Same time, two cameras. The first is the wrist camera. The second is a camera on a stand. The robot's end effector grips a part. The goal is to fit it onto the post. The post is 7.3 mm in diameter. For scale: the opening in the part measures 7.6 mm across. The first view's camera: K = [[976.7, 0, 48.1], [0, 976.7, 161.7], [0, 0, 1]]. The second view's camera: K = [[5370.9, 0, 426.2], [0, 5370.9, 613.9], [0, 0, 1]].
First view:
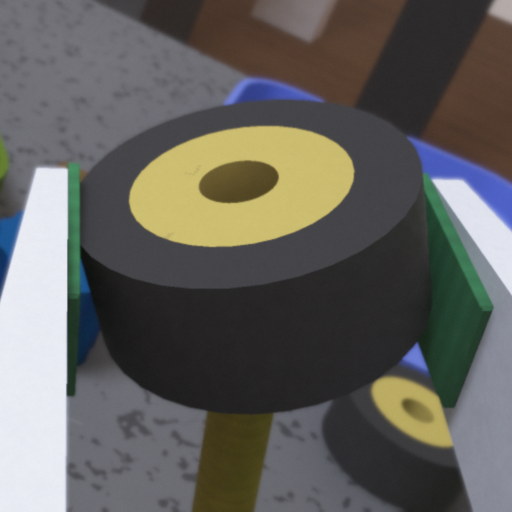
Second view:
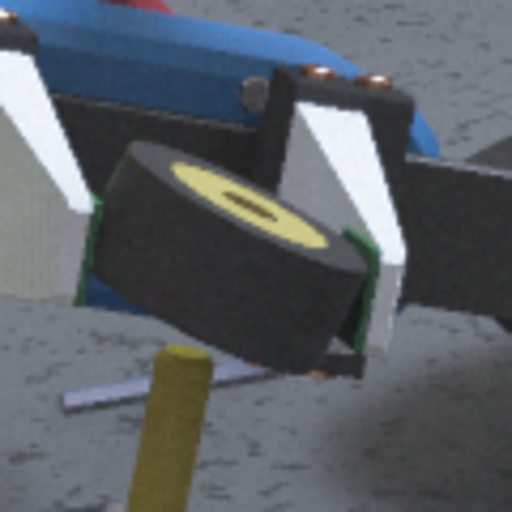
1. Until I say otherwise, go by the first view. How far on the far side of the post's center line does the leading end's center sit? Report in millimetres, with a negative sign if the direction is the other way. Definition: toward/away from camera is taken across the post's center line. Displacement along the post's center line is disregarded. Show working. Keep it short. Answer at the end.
The first view: leading end at x=260, y=303, post at x=255, y=324
The second view: leading end at x=195, y=312, post at x=187, y=351
Let g be the gap along the axis, d the offset away from the first view's camera, and s the offset to the right in the first view
s ≈ 0.1 mm
In the first view it looks 2.2 mm out along the axis: 0.79 g + 0.61 d = 2.2
In the second view it looks 4.8 mm out along the axis: 0.97 g - 0.23 d + 0.02 s = 4.8
Solving: g = 4.4 mm, d = -2.1 mm
=> -2.1
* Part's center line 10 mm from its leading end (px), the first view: x=245, y=222
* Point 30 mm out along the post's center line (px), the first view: x=302, y=66
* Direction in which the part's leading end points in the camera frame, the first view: [0.24, 0.85, 0.46]
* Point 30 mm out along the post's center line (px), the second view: x=233, y=113
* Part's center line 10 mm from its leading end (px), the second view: x=232, y=240
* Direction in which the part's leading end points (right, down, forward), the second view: [-0.46, 0.86, 0.21]
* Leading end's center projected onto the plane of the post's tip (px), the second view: x=188, y=347
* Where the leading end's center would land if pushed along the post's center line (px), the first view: x=254, y=337
